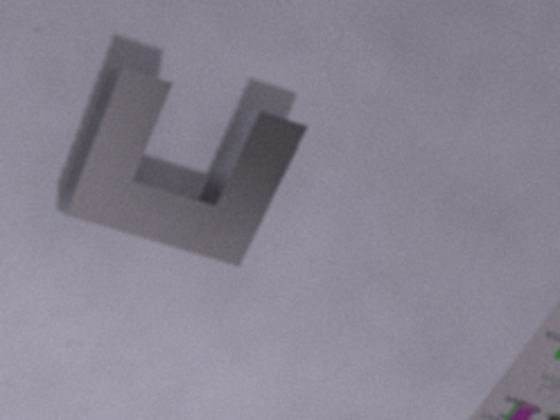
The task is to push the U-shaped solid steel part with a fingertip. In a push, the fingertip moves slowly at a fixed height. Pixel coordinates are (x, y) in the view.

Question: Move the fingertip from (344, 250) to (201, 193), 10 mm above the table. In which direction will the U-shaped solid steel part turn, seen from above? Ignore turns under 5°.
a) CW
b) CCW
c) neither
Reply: c
